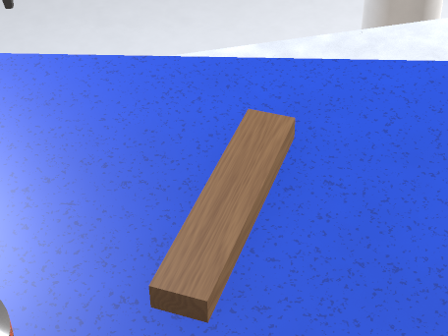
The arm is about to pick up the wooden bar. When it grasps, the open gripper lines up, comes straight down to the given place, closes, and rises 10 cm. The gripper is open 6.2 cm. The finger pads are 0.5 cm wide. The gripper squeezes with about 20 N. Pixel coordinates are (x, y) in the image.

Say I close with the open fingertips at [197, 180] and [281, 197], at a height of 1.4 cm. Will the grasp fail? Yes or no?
No
